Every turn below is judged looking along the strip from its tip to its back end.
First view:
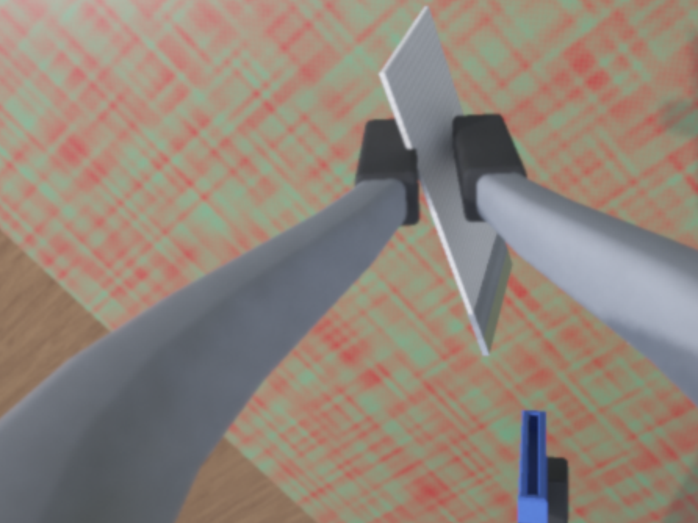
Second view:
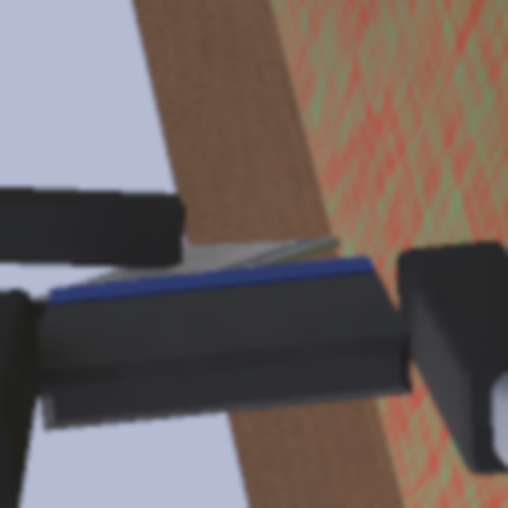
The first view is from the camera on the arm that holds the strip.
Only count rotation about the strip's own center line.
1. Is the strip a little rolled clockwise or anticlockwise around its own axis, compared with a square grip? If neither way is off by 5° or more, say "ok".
Anticlockwise
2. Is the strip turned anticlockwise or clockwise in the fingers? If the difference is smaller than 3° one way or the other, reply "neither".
Anticlockwise
